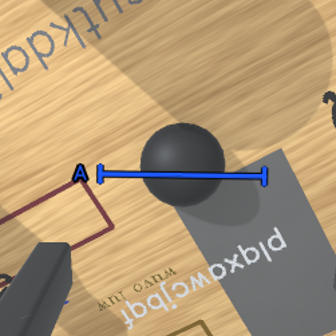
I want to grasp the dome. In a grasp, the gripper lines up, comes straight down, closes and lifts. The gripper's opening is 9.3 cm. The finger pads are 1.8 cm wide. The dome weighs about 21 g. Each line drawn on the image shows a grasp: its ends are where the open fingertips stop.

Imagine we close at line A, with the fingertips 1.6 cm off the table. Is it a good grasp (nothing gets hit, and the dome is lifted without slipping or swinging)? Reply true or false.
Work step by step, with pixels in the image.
Open fingertips: [100, 173] and [264, 176]
Way in: clear.
The fingers overlap it by 1.0 cm from their tips.
They meet a corner or a slope.
That's too steep for friction to hold.
Answer: false
